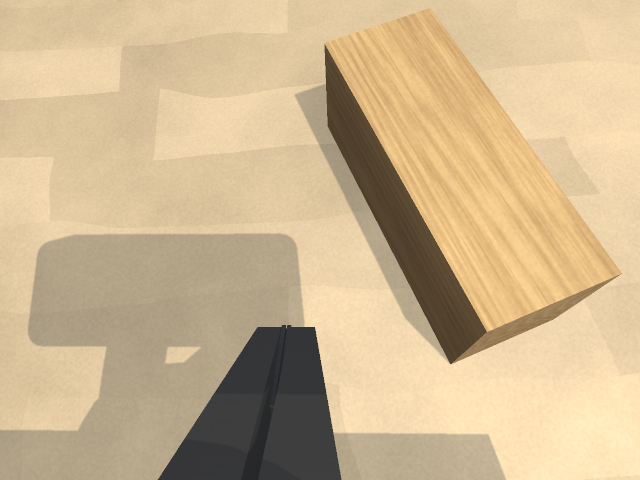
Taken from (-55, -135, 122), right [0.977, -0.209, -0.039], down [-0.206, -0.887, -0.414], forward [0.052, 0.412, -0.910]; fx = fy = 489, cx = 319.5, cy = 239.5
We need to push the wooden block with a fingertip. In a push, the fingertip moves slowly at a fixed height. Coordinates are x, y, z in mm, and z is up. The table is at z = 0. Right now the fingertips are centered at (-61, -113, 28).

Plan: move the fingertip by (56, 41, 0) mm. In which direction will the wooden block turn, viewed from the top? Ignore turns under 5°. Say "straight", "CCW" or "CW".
CCW

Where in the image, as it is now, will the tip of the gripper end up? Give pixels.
(491, 122)
